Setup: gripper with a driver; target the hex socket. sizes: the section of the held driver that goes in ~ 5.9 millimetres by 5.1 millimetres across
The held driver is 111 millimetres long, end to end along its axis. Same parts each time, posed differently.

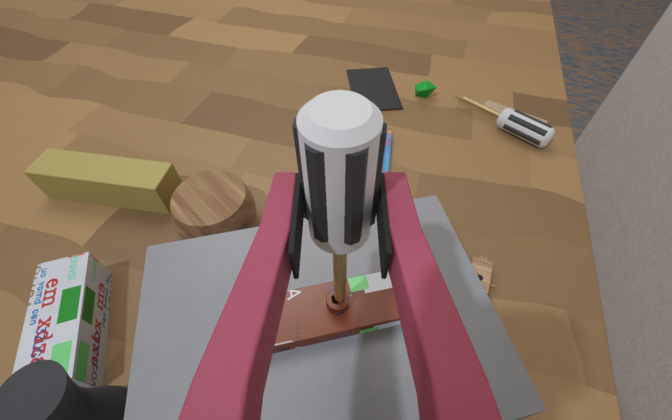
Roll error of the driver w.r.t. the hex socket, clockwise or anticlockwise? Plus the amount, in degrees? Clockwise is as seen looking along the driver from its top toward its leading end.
3° anticlockwise
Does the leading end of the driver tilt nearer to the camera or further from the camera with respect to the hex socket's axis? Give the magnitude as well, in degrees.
0°
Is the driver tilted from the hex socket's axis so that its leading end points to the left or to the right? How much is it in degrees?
0°
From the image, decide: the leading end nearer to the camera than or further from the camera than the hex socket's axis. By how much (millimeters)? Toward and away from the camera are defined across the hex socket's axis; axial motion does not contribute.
0 mm
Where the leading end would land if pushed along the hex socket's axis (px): [339, 298]

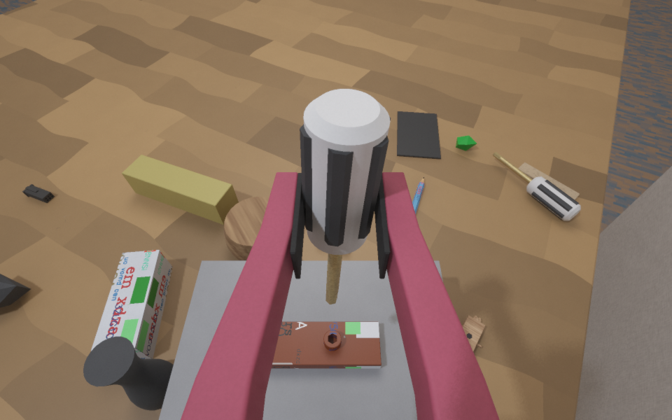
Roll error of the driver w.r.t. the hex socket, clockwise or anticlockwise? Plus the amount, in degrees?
16° clockwise
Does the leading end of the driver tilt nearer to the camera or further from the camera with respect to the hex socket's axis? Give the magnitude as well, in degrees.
2° nearer
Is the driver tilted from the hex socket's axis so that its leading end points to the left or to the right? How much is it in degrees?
3° left
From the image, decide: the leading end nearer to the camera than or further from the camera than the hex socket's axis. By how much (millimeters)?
1 mm nearer
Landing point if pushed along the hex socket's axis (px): [333, 340]

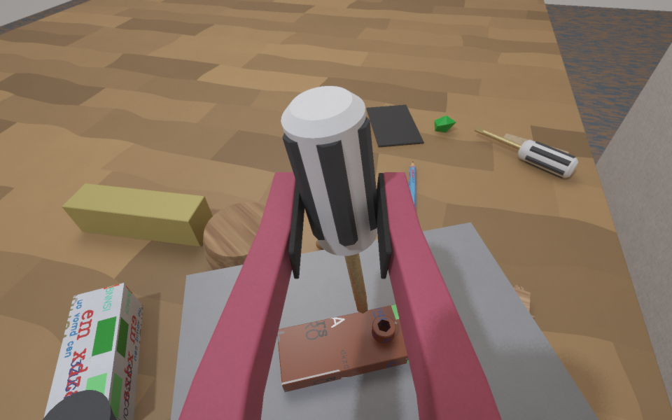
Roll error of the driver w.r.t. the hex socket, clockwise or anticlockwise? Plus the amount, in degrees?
12° clockwise
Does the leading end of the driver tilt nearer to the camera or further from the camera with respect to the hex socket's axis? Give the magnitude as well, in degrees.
2° further
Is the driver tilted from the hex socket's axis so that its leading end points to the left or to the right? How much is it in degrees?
7° right
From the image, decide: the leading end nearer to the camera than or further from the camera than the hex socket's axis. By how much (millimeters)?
3 mm further
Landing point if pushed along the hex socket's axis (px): [362, 317]

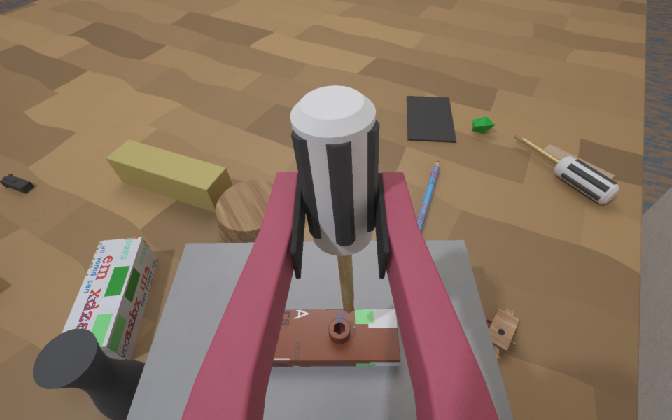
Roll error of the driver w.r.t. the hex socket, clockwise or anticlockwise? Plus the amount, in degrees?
0°
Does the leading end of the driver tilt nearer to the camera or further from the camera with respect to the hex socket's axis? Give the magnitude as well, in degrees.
3° nearer
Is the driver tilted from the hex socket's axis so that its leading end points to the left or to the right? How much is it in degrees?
2° right
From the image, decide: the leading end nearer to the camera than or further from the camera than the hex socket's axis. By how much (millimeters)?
3 mm further
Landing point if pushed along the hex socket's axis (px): [348, 322]

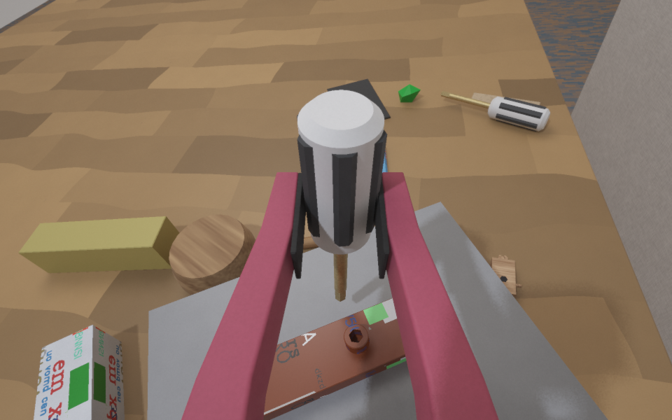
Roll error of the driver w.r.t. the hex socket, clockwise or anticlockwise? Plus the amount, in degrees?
23° clockwise
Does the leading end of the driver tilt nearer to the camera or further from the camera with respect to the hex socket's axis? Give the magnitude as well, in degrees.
4° further
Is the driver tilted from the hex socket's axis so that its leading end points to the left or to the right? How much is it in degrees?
7° left
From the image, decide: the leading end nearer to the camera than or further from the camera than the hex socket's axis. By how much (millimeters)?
21 mm further
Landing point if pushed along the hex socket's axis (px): [340, 296]

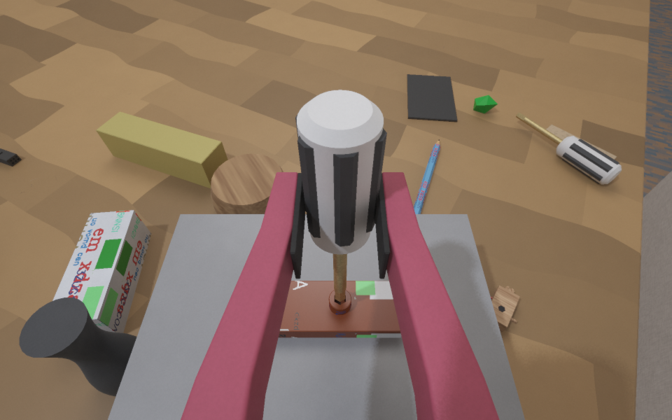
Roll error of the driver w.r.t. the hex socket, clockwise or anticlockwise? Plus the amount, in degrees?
0°
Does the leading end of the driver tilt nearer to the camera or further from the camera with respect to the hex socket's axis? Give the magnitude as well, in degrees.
0°
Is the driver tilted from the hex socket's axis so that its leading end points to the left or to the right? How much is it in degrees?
0°
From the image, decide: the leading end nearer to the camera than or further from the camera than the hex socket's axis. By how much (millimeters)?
0 mm
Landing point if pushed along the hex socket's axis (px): [340, 298]

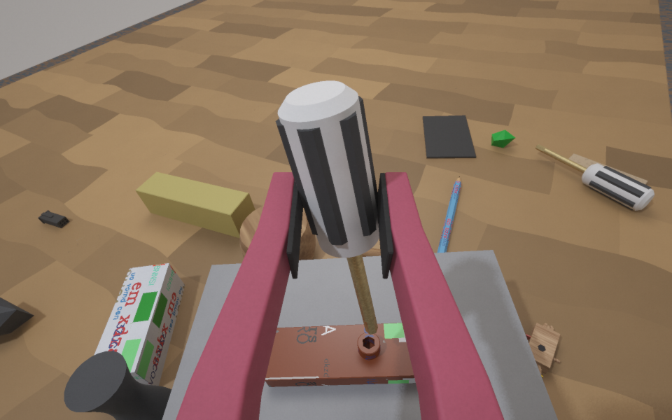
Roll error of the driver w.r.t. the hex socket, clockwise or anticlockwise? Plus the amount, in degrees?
19° clockwise
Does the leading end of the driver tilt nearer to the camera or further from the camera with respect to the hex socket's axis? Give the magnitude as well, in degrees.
7° nearer
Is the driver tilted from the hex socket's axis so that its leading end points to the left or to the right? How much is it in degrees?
5° right
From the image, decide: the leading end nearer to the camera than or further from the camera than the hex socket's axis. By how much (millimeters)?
3 mm nearer
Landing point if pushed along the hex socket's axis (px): [373, 347]

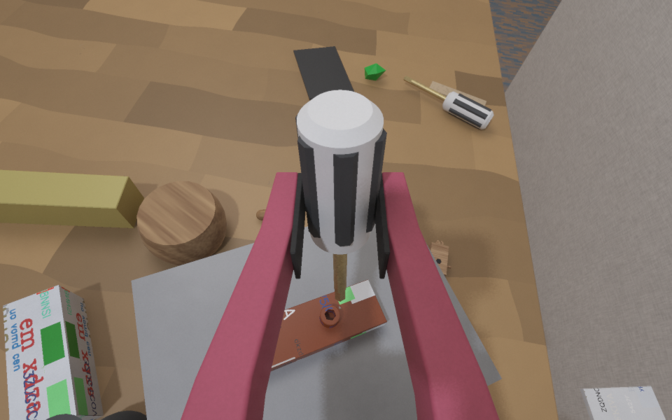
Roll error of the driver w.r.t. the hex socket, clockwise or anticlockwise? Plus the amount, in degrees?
22° clockwise
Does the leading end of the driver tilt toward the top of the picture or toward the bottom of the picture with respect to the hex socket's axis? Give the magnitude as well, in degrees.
7° down
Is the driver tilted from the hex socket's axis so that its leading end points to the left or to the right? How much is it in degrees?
5° right
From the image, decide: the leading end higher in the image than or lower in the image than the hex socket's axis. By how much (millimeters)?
2 mm higher
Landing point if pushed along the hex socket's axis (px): [335, 312]
